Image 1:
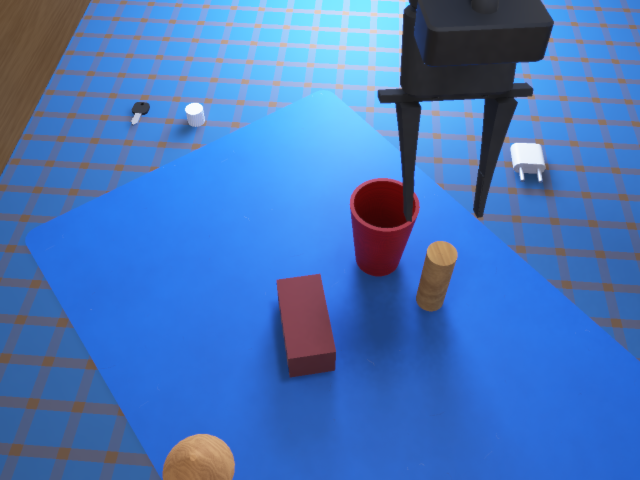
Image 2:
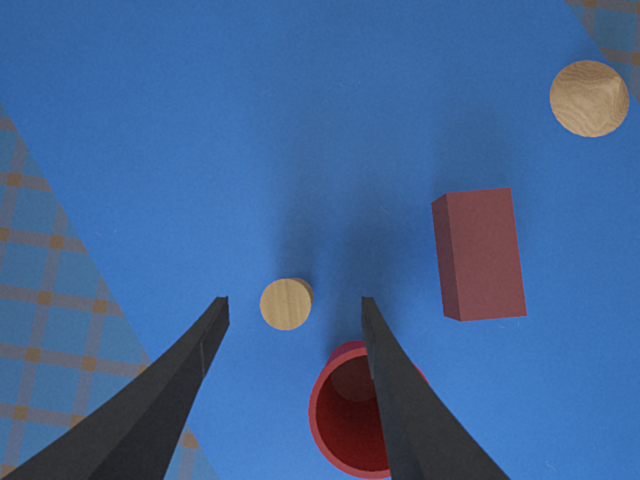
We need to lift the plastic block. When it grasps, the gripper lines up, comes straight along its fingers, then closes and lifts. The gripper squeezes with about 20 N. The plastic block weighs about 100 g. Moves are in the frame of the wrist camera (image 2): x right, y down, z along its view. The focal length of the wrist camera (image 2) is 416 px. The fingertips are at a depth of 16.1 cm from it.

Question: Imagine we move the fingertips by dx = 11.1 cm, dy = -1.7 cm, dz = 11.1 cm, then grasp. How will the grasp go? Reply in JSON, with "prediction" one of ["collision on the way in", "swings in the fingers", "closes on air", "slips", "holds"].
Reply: {"prediction": "holds"}
